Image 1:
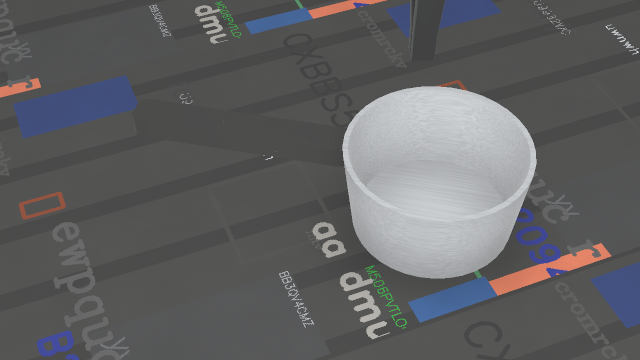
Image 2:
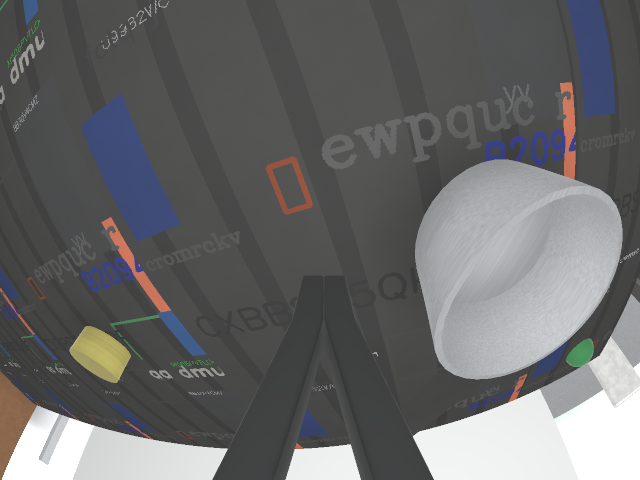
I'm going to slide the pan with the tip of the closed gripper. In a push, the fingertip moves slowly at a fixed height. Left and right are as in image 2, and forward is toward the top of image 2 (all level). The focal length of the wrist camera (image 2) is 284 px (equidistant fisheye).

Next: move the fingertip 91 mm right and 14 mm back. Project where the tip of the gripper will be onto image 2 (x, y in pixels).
(504, 307)

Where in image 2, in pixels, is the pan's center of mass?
(500, 276)

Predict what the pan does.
It slides along with almost no turn.

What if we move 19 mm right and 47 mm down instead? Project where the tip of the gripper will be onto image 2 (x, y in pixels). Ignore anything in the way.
(359, 235)

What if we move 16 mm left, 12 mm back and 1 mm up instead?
(286, 313)

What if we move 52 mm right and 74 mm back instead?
(410, 383)
